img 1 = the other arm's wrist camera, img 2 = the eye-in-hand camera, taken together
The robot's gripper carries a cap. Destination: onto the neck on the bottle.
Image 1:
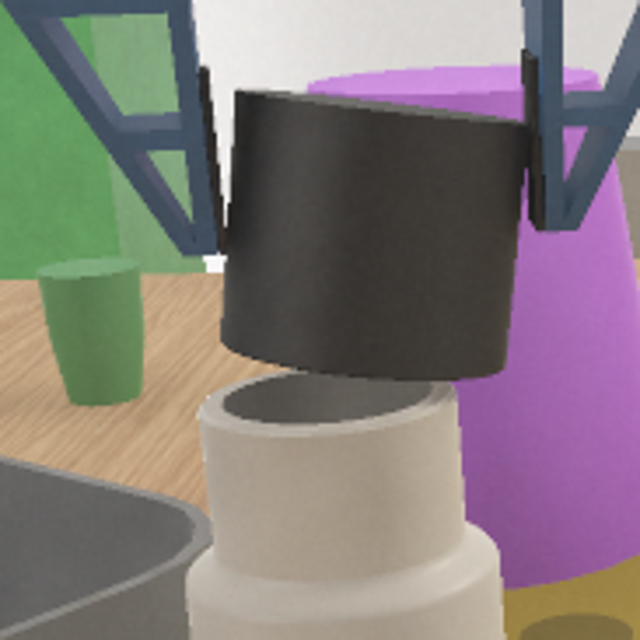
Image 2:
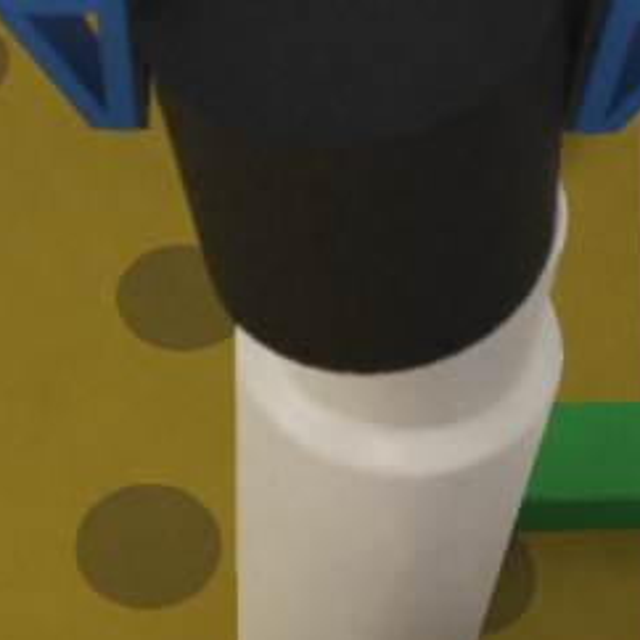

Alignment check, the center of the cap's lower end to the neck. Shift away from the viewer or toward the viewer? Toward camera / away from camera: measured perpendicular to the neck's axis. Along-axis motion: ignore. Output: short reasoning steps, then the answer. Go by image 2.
Image 2: bottom at (377, 226), neck at (420, 199)
Image 1: bottom at (364, 353), neck at (328, 394)
Let g be the gap along the axis, d the offset away from image 2's camera, and s the offset to the right in image 2
s ≈ -3.6 mm
In image 2 it looks -2.7 mm out along the axis: 0.71 g + 0.71 d + 0.01 s = -2.7
In image 1 it looks 4.4 mm out along the axis: 0.97 g - 0.25 d + 0.03 s = 4.4
Solving: g = 2.9 mm, d = -6.7 mm
=> away
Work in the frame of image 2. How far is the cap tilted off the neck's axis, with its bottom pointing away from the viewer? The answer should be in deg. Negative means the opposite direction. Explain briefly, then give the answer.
If it were straight, the cap would be seen about 44° from end-on
It's seen about 40° from end-on
Its back end leans 44 - 40 = 4° toward the viewer, so its bottom points away from the viewer
=> 4
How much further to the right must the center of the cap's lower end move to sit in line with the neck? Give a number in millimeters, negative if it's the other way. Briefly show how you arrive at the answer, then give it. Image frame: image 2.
Bottom at (377, 226), neck at (420, 199)
Gap along the axis ≈ 2.9 mm
Pushed straight on, it lands at (374, 249)
Its miss has a component of 38.9 px to the left
Scale that way ≈ 10.69 px/mm
Offset = 38.9 / 10.69 = 3.6 mm
=> 3.6
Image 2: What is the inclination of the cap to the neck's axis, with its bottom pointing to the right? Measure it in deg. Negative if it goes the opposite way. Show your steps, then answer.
Bottom at (377, 226)
20 mm back along its center line: (358, 52)
If it were straight, that would be at (399, 37)
The difference has a component of 39.0 px to the left
At about 12.82 px/mm, that's 39.0 / 12.82 = 3.0 mm
Its back end leans asin(3.0 / 20) = 9° that way, so its bottom points to the right
=> 9
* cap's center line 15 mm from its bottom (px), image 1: (375, 220)
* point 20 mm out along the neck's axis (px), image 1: (311, 214)
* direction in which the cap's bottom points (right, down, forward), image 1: [-0.12, 0.97, 0.22]
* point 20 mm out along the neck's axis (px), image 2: (448, 15)
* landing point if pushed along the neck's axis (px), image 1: (367, 377)
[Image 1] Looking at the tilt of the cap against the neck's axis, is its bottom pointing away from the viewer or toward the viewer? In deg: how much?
4° toward
